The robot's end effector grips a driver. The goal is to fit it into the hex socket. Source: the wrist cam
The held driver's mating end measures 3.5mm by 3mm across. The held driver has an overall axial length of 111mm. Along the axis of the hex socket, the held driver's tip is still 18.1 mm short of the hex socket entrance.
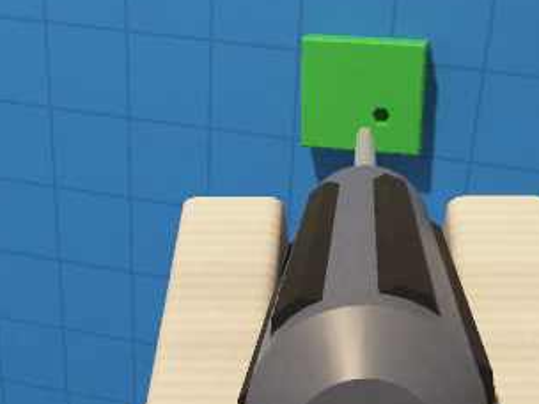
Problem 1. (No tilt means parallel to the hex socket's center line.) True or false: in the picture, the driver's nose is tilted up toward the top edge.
False
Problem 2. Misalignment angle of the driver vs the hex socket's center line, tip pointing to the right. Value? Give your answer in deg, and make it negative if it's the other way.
-9
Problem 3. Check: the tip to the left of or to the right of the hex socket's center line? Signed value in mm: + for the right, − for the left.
-0.5
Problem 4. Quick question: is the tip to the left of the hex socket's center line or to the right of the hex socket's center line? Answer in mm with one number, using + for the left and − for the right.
0.5
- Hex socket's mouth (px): [380, 116]
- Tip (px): [365, 134]
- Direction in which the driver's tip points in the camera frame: [0.02, -0.26, 0.96]
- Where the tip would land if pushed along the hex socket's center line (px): [378, 116]
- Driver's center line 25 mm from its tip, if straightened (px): [340, 168]
